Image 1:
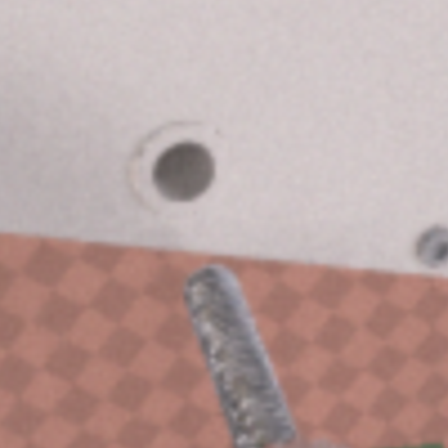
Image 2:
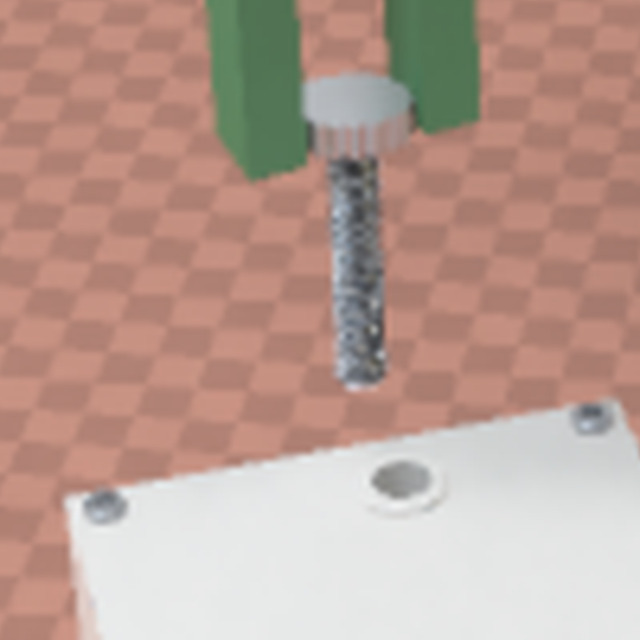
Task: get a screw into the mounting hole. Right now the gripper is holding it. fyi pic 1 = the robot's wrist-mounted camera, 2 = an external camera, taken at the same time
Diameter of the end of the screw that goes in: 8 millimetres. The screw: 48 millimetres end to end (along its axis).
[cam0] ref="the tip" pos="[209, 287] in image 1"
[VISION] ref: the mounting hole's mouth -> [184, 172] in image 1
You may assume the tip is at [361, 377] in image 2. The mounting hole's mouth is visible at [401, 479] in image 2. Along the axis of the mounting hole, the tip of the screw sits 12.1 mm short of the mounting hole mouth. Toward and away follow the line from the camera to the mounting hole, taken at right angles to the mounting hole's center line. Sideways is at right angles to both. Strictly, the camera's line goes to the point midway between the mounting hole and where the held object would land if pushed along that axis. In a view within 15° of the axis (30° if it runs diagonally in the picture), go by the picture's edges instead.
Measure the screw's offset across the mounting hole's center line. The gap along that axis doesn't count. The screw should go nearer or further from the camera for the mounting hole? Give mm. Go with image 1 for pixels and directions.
Nearer, 11 mm.

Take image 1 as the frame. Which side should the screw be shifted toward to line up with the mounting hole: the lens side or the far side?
the lens side

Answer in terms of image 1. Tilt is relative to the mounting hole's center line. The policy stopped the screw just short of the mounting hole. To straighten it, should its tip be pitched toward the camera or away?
Its tip should be pitched away from the camera.

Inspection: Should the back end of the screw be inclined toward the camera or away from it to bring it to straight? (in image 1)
The back end should be inclined 3° toward the camera.

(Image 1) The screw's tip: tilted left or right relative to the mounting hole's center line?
Right

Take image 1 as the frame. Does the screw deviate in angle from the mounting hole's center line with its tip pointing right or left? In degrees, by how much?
7° right
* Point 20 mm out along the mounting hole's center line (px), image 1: [226, 234]
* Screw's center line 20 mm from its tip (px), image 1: [243, 377]
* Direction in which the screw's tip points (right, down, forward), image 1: [-0.03, -0.49, 0.87]
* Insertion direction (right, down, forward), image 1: [-0.09, -0.39, 0.92]
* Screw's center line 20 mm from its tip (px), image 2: [357, 263]
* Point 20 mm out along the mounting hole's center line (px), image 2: [395, 375]
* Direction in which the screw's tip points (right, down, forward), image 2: [0.01, 0.91, 0.41]
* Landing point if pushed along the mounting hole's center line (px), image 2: [365, 439]
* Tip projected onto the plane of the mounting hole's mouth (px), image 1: [185, 247]
